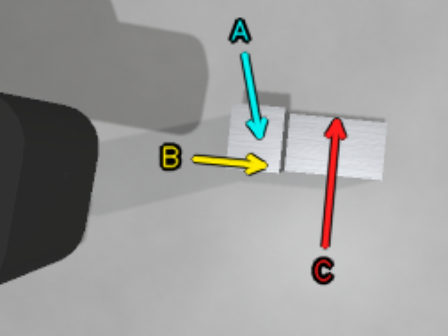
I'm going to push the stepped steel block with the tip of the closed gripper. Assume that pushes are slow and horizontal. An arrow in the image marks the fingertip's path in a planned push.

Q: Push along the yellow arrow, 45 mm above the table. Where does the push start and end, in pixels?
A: From [195, 159] to [263, 165]

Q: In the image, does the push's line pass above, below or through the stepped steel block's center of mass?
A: Below it

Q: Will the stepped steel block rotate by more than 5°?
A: Yes
